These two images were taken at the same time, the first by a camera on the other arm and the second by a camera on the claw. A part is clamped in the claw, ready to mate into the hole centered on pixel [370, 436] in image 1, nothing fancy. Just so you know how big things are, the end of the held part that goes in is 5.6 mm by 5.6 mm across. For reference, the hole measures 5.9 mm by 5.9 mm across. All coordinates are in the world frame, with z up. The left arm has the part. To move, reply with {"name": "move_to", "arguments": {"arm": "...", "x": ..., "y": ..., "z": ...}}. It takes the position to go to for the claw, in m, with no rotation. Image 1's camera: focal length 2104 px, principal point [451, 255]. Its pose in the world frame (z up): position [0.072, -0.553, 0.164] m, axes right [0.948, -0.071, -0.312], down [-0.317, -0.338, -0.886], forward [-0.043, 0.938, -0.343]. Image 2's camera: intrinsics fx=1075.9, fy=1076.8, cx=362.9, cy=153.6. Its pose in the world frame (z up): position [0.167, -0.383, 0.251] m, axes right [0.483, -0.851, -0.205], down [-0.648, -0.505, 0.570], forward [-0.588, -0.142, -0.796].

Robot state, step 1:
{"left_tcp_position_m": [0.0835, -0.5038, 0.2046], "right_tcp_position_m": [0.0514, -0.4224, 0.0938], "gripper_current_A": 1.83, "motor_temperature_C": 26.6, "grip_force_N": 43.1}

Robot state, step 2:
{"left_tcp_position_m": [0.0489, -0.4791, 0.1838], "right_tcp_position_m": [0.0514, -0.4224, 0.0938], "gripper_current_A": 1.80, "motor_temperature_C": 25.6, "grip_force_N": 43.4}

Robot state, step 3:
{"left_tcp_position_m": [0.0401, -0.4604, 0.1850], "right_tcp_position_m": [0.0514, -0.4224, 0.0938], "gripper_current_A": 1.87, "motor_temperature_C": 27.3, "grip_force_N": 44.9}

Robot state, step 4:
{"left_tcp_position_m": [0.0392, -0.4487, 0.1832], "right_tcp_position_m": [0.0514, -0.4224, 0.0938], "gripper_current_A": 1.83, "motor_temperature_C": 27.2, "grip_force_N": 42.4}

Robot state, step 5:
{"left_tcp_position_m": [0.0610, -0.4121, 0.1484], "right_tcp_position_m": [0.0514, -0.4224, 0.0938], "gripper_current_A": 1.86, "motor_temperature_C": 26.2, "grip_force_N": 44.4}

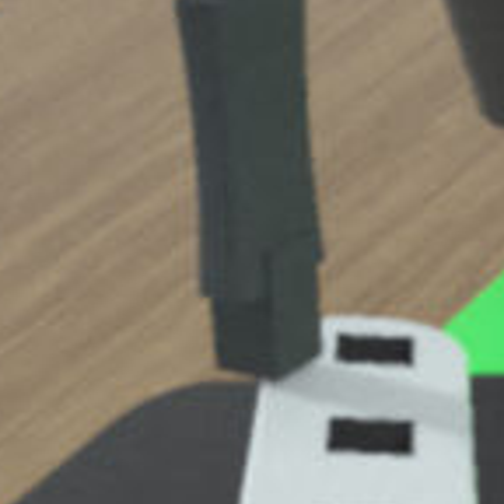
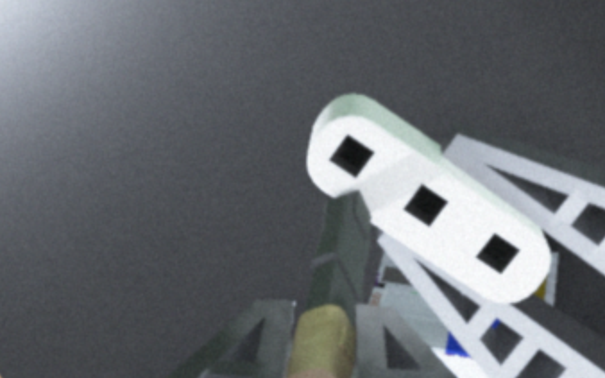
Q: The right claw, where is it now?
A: [0.0514, -0.4224, 0.0938]
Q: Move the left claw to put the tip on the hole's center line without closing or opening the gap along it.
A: {"name": "move_to", "arguments": {"arm": "left", "x": 0.0674, "y": -0.4230, "z": 0.1458}}
